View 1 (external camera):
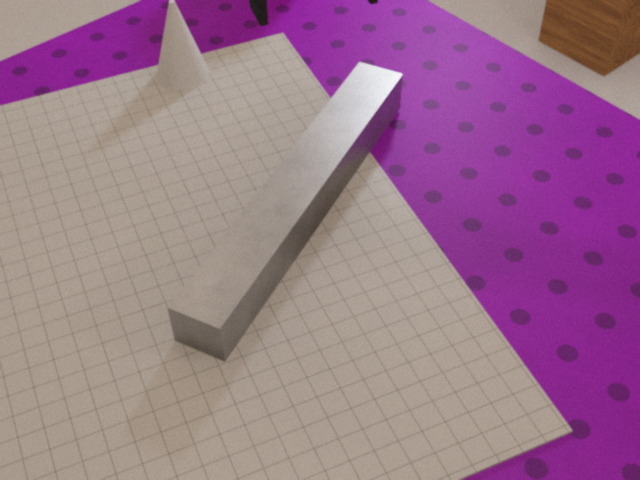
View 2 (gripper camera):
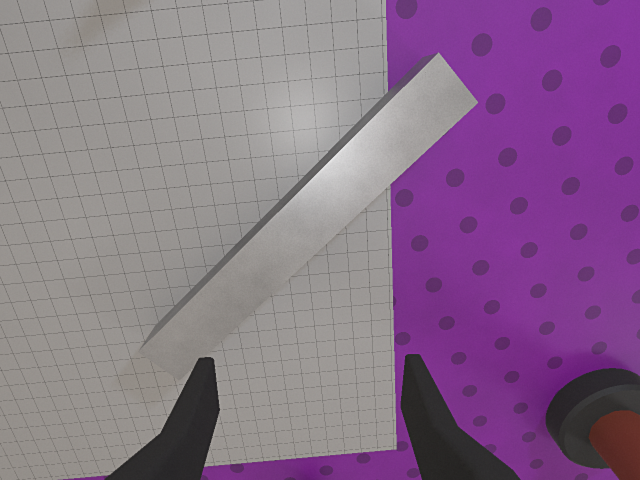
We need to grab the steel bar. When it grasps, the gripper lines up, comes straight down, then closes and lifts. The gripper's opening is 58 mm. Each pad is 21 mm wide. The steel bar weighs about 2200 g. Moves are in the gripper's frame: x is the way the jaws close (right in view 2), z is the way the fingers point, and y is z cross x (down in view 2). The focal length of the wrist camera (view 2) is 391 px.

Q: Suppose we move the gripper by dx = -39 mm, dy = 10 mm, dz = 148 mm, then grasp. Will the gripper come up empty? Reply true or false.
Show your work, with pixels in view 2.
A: Open fingertips: (207, 243) and (294, 242)
Their height above the table: 8 mm
Way in: a finger hits the steel bar at (295, 271).
Answer: true
